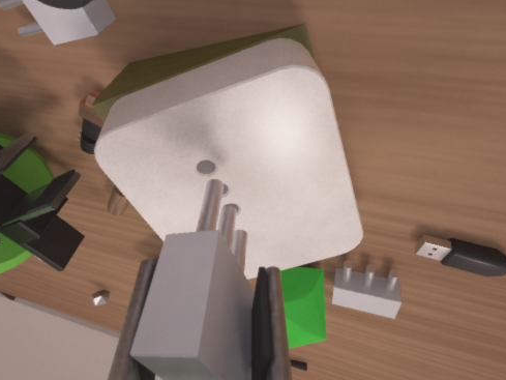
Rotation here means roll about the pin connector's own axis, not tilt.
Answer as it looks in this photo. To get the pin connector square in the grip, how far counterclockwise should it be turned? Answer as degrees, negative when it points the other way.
-21

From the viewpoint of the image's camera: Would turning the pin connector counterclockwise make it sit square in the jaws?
No

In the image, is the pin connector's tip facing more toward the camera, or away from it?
Away

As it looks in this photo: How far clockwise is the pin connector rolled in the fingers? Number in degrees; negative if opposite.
-21

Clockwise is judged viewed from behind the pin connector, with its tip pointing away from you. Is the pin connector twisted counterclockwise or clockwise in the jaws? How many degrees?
Counterclockwise, 21°
